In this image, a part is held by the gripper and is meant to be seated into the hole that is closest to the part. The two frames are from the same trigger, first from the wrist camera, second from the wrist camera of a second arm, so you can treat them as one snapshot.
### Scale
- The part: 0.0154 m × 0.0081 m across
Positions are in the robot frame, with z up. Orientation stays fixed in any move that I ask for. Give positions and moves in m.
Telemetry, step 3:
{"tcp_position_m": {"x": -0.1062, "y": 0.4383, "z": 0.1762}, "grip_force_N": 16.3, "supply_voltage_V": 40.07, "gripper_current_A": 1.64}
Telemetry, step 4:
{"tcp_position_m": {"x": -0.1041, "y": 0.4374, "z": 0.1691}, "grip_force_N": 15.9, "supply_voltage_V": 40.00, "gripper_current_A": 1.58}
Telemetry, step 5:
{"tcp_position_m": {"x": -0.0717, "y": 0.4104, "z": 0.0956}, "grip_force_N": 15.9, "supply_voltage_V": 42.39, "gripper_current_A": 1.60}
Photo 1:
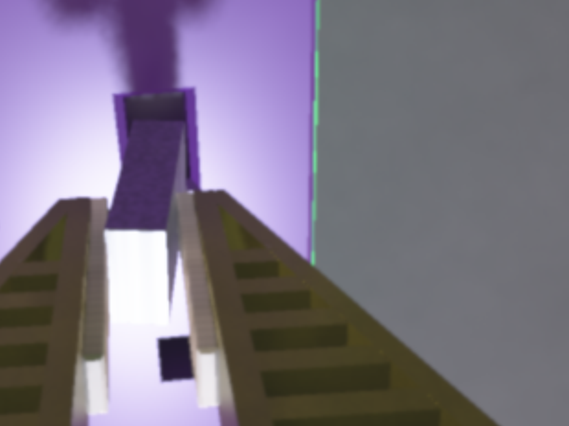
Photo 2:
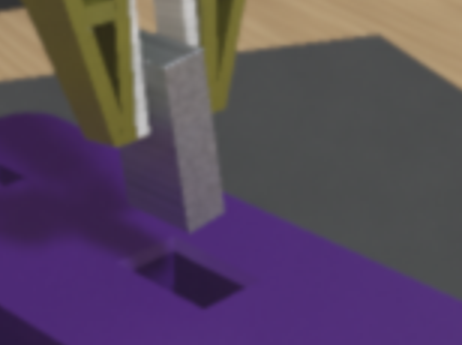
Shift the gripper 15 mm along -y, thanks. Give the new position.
{"x": -0.0717, "y": 0.3954, "z": 0.0956}
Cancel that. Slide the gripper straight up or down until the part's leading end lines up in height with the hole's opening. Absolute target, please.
{"x": -0.0717, "y": 0.4104, "z": 0.0848}
